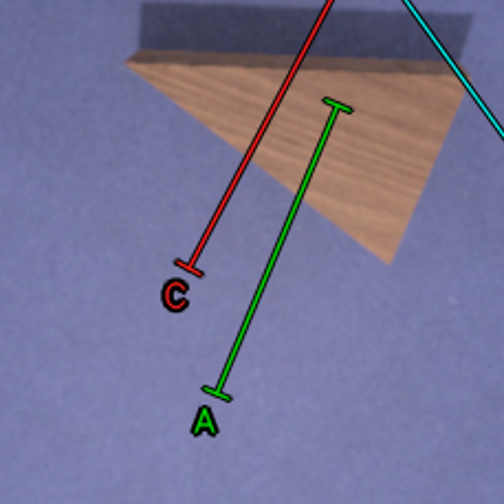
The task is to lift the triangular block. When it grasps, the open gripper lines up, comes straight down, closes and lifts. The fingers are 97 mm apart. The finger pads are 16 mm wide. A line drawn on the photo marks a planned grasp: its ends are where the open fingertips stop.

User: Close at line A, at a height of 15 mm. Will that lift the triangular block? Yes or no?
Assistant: No
